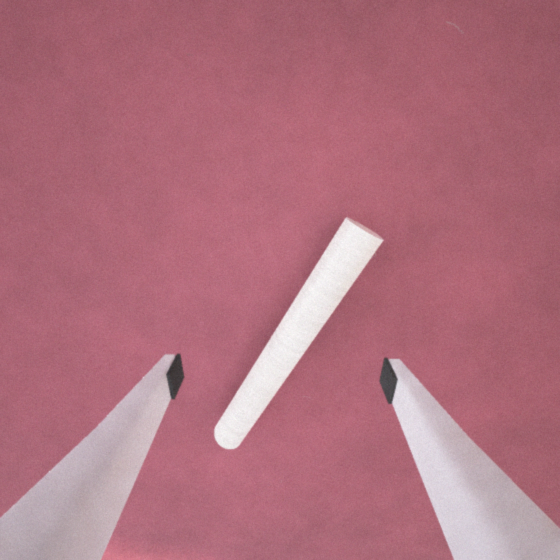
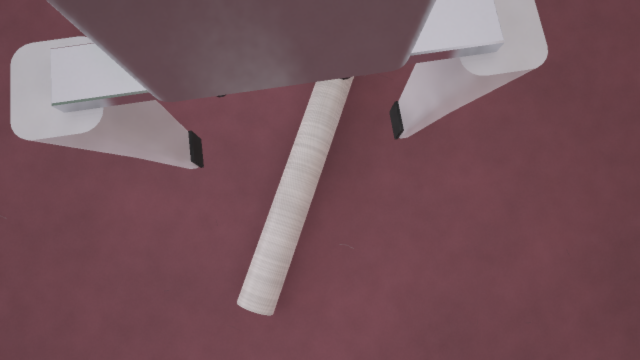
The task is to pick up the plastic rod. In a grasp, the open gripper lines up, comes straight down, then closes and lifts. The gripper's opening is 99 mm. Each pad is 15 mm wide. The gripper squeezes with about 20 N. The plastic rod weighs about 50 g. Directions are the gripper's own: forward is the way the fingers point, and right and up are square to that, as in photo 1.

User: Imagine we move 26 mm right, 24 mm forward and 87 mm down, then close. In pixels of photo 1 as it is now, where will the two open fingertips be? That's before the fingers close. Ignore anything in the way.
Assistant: [247, 439] and [388, 443]

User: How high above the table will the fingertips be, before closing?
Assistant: 11 mm

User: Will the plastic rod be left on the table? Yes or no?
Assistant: Yes
